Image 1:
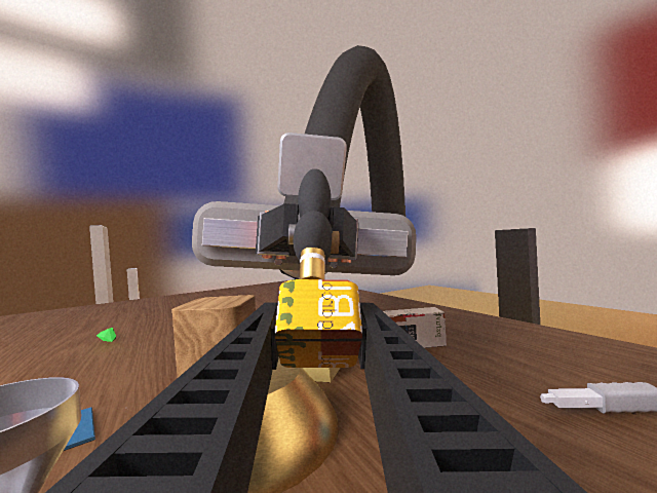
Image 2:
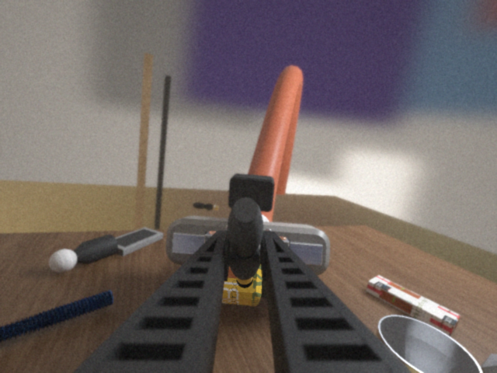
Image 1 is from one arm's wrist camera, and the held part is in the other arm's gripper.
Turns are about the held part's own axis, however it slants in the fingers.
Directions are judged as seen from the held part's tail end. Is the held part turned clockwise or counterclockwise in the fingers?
Clockwise
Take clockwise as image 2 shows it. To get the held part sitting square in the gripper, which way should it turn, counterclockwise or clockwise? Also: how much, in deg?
Counterclockwise, 3°
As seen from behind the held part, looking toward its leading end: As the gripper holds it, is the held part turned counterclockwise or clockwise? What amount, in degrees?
Clockwise, 3°
